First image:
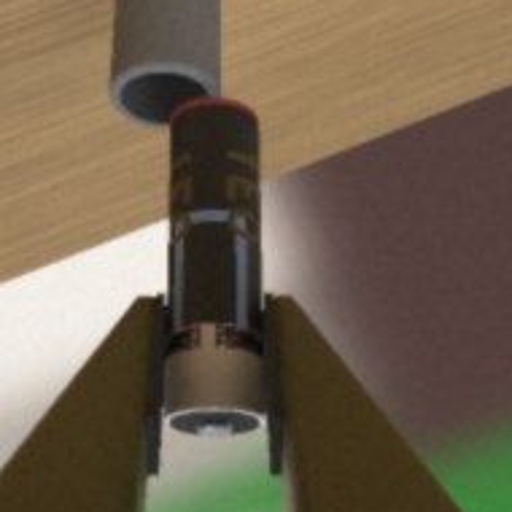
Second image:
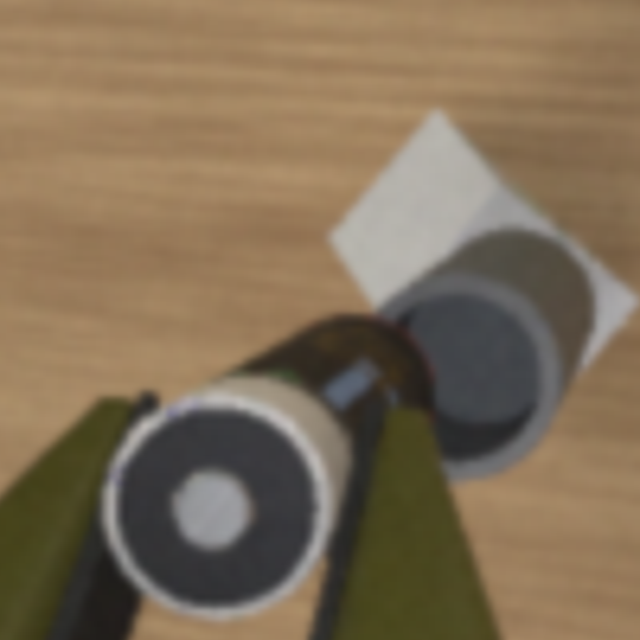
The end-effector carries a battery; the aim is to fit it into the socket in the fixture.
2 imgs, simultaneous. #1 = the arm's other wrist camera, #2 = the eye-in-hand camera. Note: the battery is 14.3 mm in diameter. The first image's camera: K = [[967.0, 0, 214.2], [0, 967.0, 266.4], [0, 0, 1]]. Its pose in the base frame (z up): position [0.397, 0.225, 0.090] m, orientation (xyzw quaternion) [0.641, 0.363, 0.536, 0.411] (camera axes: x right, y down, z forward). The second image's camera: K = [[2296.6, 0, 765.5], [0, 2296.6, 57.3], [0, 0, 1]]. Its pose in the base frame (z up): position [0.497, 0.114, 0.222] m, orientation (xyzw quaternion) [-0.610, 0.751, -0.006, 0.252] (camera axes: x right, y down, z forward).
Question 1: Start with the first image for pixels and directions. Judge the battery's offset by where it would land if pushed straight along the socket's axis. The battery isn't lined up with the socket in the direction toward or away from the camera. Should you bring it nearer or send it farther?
Farther
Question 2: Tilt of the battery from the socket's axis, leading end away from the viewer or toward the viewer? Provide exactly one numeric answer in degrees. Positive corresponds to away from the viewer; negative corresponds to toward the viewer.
-1
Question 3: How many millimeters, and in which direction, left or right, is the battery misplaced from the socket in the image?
8.2 mm, right
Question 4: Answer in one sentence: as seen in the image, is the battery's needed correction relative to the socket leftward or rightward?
Its needed correction is leftward.
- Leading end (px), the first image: [214, 120]
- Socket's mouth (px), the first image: [164, 99]
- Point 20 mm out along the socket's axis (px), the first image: [161, 206]
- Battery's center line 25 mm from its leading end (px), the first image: [214, 261]
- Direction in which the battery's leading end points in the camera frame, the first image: [0.00, -0.91, 0.41]
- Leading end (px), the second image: [353, 396]
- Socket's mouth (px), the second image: [457, 378]
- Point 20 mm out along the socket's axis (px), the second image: [426, 415]
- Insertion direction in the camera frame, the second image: [-0.01, -0.01, 1.00]
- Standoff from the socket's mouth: 0.49 cm
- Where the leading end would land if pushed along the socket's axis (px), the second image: [362, 387]
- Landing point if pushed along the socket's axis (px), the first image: [214, 95]
